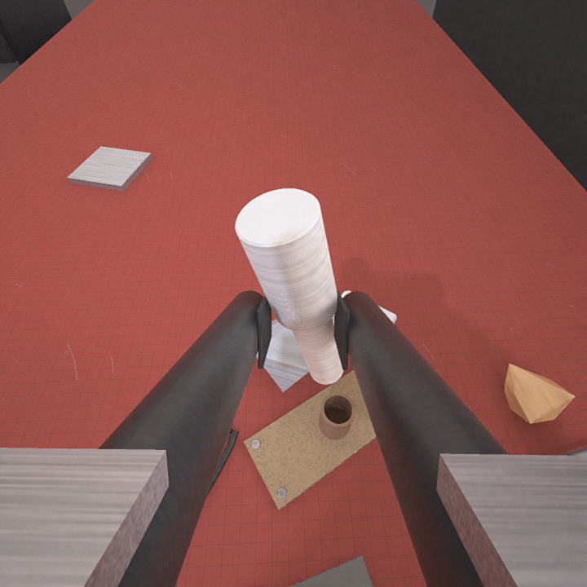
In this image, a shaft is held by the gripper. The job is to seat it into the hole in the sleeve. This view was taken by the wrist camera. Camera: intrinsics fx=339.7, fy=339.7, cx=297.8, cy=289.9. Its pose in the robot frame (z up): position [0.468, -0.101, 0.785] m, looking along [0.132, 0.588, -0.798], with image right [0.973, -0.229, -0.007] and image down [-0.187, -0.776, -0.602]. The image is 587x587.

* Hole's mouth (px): (338, 409)
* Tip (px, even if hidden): (326, 369)
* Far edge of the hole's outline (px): (340, 395)
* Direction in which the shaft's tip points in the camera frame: [0.21, 0.62, 0.76]
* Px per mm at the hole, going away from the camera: 1.8
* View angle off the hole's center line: 18.7°
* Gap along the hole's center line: 44.3 mm
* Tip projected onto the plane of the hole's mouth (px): (322, 403)
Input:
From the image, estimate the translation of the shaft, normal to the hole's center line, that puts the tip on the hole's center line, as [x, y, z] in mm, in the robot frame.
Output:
[7.5, -5.2, 0.0]
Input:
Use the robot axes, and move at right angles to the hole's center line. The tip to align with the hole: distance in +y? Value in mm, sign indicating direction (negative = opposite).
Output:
-5.2
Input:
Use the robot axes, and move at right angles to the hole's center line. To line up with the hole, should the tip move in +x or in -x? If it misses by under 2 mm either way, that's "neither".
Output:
+x
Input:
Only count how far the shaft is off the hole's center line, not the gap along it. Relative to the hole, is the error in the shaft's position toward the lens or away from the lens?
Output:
Away from the lens
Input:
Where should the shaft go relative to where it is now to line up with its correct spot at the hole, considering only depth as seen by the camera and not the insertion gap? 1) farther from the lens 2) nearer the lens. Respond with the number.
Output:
2
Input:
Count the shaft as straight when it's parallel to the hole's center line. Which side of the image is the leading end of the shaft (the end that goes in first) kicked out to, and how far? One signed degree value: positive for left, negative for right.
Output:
-11.7°
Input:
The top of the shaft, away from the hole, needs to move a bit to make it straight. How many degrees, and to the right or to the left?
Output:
11.7° to the right
